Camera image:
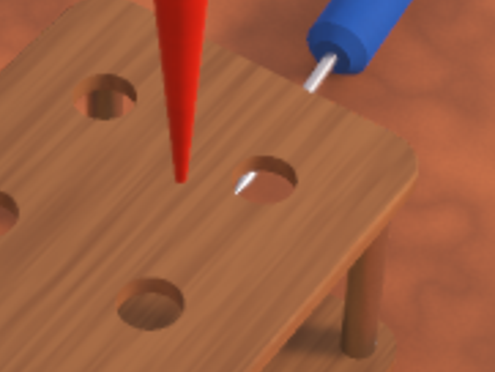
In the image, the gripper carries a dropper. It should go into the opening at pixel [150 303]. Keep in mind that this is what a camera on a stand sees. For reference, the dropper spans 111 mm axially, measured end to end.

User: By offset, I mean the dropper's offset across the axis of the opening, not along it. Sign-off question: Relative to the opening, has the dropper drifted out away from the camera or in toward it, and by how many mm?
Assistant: Out away from the camera, 8.1 mm
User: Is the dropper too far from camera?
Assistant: Yes
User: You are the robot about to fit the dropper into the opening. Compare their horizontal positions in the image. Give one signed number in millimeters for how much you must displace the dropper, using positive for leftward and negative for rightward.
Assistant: +3.3 mm
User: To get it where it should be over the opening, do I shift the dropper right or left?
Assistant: left
